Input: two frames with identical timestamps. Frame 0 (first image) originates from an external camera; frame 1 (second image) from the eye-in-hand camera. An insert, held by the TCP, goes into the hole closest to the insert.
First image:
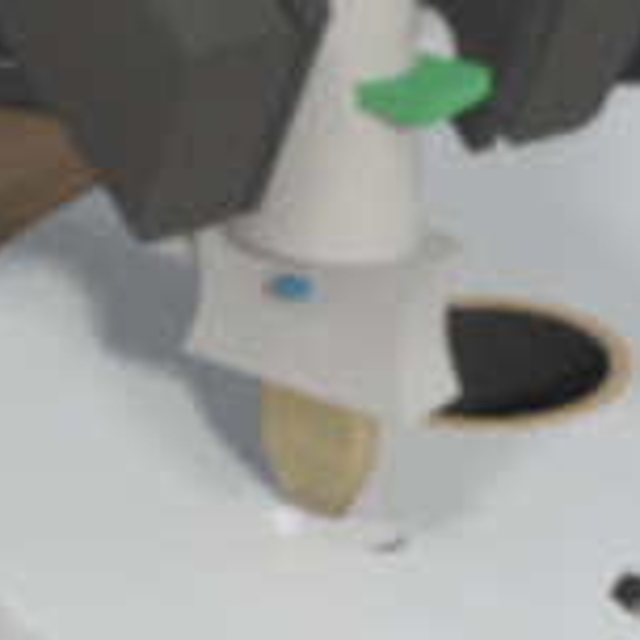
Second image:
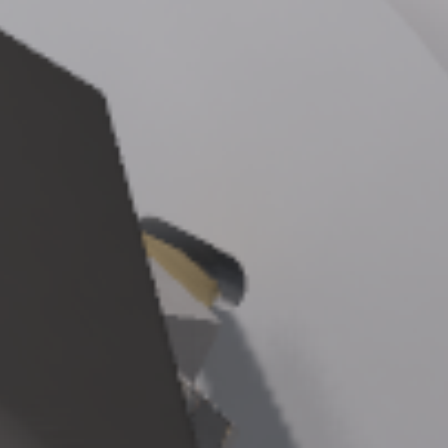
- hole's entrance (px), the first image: [335, 529]
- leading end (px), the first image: [315, 507]
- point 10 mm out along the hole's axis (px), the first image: [342, 378]
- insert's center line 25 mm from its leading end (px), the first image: [327, 112]
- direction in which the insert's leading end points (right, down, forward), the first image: [0.06, 0.79, 0.62]
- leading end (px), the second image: [194, 274]
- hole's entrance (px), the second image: [186, 261]
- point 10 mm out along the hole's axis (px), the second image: [86, 260]
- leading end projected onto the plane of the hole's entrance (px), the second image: [204, 275]
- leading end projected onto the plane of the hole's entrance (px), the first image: [314, 522]
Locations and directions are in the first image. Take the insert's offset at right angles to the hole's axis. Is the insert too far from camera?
Yes
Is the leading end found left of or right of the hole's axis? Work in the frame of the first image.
left
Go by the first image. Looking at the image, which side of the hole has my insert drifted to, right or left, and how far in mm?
Left, 1.3 mm
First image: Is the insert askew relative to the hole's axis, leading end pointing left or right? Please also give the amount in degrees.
0°
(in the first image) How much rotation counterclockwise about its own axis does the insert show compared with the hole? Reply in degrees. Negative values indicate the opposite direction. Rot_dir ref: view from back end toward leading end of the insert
-13
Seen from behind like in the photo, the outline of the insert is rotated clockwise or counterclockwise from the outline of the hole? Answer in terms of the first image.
clockwise
